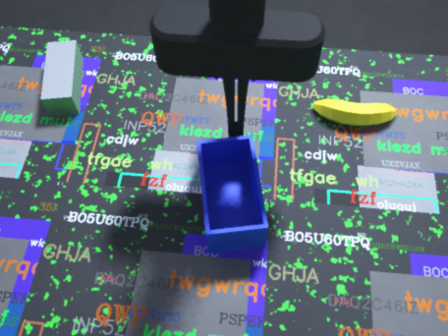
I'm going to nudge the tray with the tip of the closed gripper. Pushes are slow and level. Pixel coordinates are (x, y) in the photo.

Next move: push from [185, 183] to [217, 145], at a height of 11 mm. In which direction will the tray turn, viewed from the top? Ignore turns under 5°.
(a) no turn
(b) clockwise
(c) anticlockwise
b
